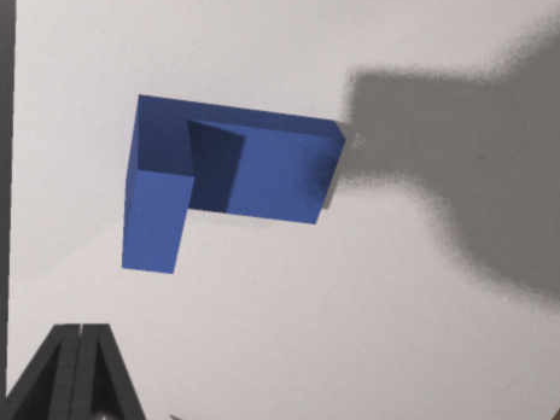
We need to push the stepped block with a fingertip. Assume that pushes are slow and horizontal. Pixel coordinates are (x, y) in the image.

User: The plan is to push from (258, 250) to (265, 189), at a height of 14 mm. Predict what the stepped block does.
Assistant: It slides, and turns counterclockwise by about 25° (seen from above).
